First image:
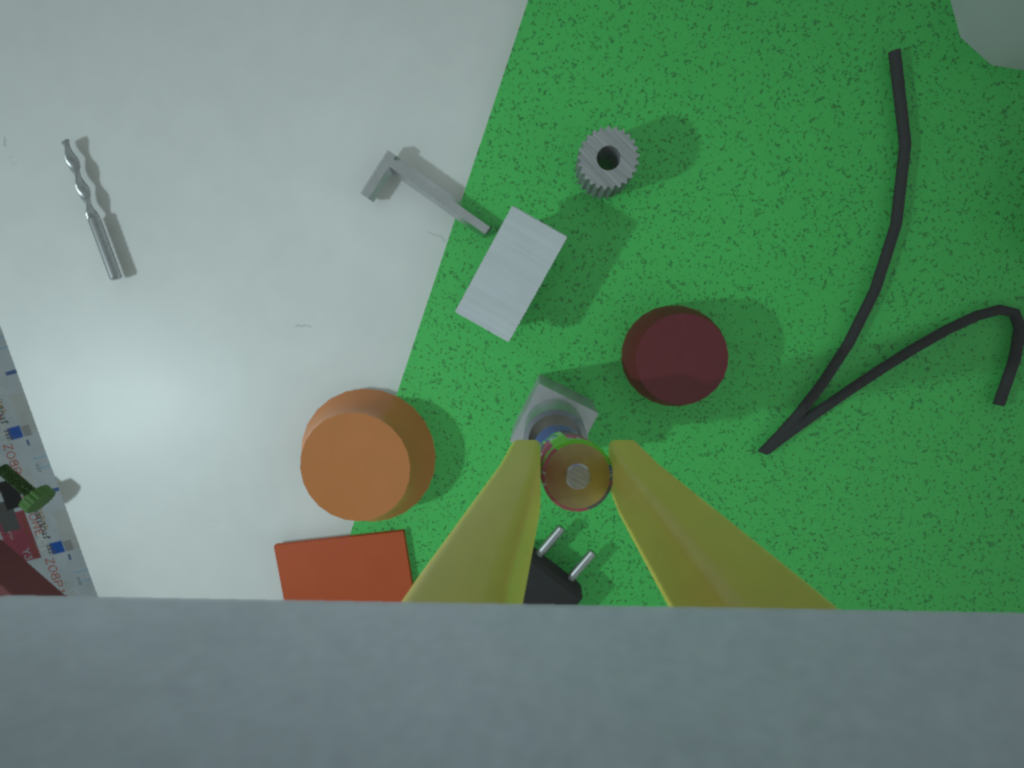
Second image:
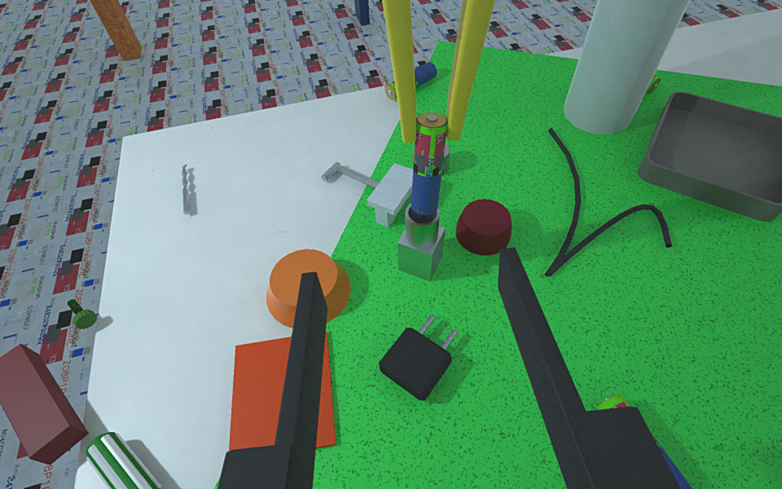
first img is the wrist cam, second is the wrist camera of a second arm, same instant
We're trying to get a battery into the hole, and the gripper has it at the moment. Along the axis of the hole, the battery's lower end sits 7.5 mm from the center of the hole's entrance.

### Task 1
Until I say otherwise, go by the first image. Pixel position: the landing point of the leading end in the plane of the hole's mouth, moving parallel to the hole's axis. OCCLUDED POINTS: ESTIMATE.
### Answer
[557, 445]
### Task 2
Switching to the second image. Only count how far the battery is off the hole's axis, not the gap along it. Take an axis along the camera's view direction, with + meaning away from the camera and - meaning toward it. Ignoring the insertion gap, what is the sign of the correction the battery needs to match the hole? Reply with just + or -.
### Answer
+
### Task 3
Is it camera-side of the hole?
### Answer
Yes.
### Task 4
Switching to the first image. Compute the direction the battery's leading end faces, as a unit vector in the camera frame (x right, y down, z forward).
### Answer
[0.00, 0.01, 1.00]
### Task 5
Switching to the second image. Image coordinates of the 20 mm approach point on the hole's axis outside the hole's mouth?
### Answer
[423, 192]
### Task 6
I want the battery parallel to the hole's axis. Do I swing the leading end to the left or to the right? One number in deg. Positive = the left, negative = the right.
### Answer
-2
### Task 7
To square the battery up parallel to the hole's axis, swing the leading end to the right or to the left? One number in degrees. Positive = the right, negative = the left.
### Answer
+2
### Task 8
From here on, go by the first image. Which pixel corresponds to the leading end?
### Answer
[558, 450]
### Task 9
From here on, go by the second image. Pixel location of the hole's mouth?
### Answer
[422, 212]
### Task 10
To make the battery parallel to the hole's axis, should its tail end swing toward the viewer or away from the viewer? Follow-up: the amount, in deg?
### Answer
Toward, 8°
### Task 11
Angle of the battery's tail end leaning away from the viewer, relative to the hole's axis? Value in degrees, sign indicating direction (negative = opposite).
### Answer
+8
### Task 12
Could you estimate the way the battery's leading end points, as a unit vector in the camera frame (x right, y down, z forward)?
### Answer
[-0.01, 0.71, 0.70]
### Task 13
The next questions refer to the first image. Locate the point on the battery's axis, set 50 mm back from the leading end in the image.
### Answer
[571, 468]
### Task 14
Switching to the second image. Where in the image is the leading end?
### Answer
[424, 206]
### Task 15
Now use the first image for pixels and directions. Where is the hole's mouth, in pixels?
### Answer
[555, 441]
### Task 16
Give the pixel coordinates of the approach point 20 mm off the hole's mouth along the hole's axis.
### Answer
[556, 454]
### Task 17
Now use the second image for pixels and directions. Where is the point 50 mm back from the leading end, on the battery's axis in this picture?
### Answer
[430, 142]
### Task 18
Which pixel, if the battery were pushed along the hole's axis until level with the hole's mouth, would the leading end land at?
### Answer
[424, 214]
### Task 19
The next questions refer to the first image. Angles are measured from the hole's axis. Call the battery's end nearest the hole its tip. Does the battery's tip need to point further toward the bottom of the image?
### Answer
No
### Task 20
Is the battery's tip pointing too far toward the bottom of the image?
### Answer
Yes
